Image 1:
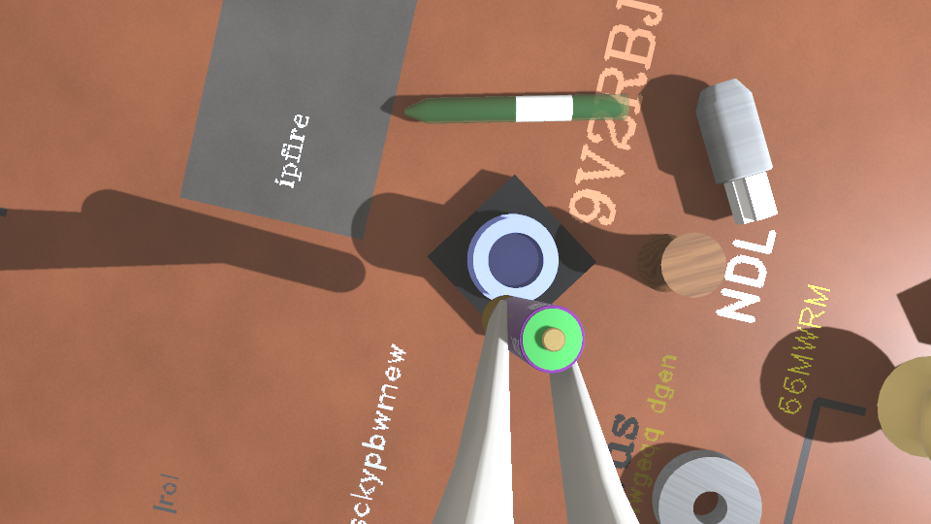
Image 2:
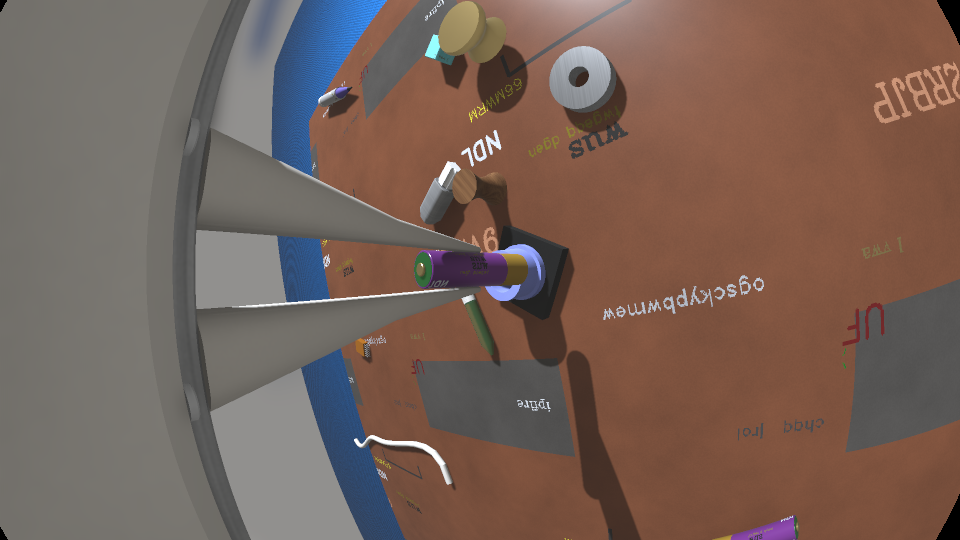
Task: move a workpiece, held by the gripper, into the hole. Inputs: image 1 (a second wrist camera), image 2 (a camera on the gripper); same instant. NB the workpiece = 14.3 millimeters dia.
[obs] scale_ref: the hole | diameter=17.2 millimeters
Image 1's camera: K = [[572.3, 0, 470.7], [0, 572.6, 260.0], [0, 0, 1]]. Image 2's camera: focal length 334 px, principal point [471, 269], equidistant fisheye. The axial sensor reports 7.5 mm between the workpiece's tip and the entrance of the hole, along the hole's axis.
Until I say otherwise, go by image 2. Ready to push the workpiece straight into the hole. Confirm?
Not yet. Swing the workpiece's rear end 7.1 deg toward the bottom of the picture and 4.4 deg toward the viewer, pivoting on its tip. Move the workpiece 1.6 mm toward the bottom of the picture and 17.5 mm away from the viewer. Then guide it straight in.
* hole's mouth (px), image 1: [515, 260]
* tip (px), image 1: [505, 319]
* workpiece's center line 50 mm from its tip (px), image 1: [552, 339]
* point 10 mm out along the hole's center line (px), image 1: [518, 261]
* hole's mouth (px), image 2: [500, 276]
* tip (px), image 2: [517, 269]
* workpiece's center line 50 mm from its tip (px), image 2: [422, 269]
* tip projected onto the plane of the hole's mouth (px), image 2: [526, 267]
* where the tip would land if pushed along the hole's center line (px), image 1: [504, 316]
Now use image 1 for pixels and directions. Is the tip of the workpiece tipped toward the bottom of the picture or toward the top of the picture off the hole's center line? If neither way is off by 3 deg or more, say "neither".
neither
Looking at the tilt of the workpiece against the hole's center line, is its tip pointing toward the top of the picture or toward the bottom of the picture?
down
